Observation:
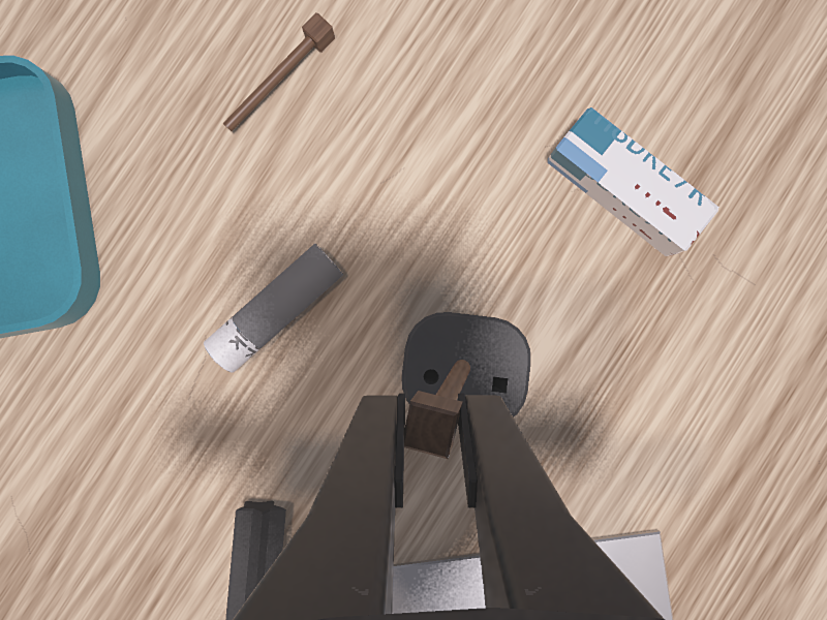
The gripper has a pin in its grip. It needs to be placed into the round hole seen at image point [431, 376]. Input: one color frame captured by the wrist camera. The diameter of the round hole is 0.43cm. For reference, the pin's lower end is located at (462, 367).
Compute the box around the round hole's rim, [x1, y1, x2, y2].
[423, 369, 438, 384]
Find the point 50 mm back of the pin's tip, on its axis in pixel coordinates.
(428, 430)
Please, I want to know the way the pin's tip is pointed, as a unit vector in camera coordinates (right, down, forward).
[0.18, -0.10, 0.98]
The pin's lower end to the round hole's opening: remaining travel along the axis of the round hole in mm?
Unclear when looking along the axis: about 10 to 28 mm. A look from the side would help.
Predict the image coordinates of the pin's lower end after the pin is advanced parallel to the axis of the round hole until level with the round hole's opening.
(455, 363)
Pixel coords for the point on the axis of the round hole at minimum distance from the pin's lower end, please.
(433, 382)
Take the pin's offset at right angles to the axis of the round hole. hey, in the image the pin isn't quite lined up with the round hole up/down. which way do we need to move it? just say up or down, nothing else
down
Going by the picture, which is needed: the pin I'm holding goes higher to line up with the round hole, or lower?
lower
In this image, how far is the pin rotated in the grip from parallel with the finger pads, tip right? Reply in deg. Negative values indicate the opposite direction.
+11
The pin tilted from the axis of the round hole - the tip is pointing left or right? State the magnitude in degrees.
right, 10°
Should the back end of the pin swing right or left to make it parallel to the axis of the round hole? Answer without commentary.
right
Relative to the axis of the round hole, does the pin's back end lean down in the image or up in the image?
down
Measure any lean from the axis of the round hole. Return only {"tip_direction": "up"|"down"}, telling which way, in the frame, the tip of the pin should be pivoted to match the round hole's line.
{"tip_direction": "down"}
